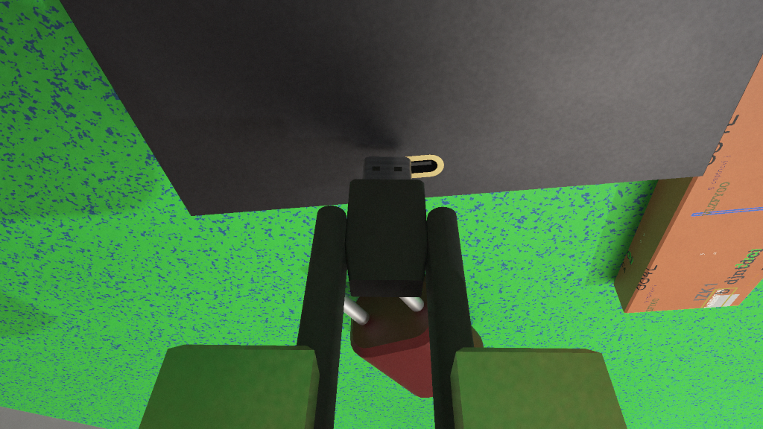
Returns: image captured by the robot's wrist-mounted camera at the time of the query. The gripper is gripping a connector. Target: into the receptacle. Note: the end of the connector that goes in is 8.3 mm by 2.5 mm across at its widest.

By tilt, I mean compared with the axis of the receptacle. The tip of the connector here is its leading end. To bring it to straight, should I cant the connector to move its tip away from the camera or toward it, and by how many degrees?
Tip away from the camera, 2°
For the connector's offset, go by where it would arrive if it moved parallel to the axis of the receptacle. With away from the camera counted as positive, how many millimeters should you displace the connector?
3.9 mm
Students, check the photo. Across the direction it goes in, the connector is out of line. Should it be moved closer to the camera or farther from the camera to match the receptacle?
Farther
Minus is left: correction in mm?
4.7 mm
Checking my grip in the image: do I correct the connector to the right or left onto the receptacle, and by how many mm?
Right, 4.7 mm
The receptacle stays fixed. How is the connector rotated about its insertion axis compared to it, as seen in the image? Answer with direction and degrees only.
clockwise 7 degrees
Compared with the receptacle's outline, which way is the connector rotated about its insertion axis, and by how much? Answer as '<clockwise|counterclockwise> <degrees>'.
clockwise 7
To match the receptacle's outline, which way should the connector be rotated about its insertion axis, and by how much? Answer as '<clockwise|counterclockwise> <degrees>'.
counterclockwise 7
